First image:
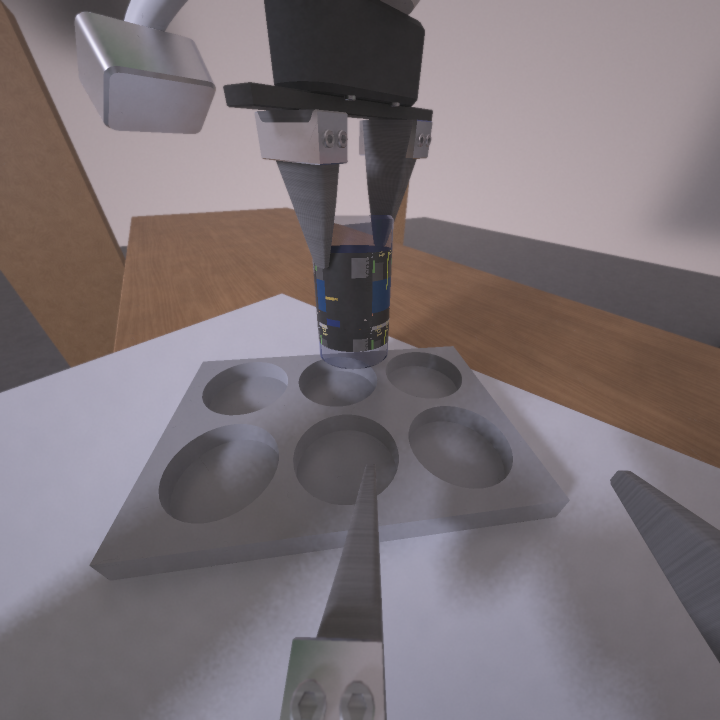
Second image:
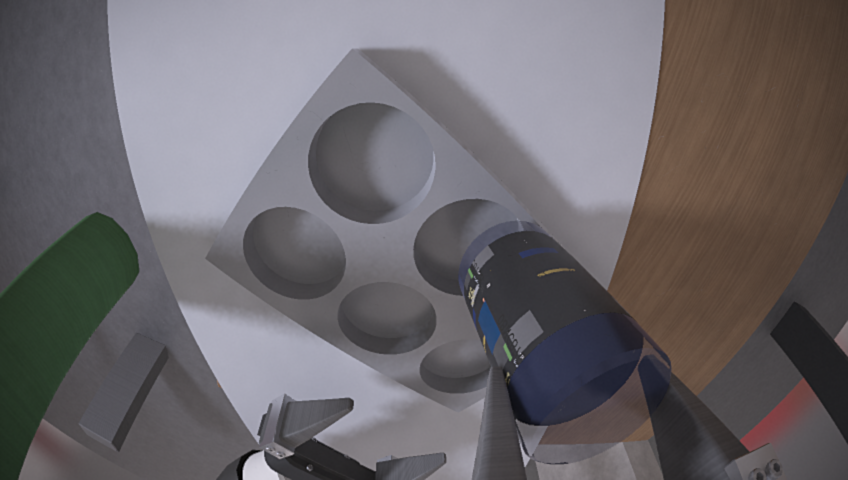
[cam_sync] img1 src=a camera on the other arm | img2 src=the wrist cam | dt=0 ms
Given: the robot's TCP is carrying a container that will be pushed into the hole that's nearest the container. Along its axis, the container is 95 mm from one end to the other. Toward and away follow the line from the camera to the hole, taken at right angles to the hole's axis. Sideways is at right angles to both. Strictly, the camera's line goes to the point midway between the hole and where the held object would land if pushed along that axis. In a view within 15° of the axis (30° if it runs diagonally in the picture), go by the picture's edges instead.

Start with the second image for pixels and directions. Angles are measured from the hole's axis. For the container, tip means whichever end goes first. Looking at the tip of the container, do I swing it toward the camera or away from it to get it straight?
Toward
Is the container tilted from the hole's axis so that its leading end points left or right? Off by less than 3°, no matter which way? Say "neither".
left
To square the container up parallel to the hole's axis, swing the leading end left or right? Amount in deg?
7° right
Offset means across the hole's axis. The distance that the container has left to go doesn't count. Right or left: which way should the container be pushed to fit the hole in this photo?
It should be pushed to the left.
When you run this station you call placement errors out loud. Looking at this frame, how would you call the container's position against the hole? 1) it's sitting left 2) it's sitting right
2
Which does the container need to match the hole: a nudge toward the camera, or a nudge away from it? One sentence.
It needs a nudge toward the camera.
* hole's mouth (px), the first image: (338, 378)
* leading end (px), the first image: (353, 354)
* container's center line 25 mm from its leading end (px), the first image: (353, 323)
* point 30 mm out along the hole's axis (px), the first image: (336, 345)
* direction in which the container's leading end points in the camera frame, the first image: [0.00, 0.89, 0.46]
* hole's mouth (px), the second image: (470, 251)
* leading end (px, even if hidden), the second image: (508, 268)
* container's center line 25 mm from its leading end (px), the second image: (526, 295)
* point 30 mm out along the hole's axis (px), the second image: (479, 286)
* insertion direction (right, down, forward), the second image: [-0.02, -0.50, 0.86]
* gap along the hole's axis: 14.3 mm
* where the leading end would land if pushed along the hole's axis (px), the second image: (502, 252)
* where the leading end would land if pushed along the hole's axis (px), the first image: (353, 369)
